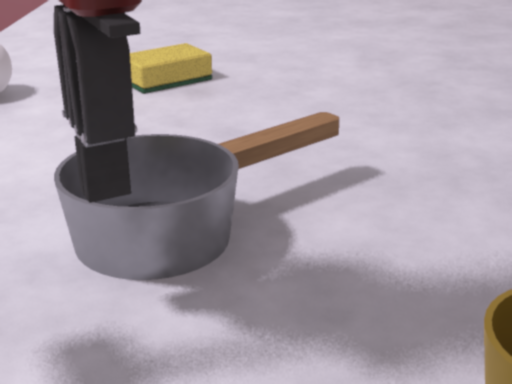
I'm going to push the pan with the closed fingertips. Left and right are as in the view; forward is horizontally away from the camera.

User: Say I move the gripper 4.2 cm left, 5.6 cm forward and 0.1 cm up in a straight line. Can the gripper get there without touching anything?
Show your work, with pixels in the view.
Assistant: Path of the gripper's tip: [106, 192] to [55, 153]
Height above the table: 7.2 cm to 7.3 cm
Nothing is in the way.
Answer: Yes
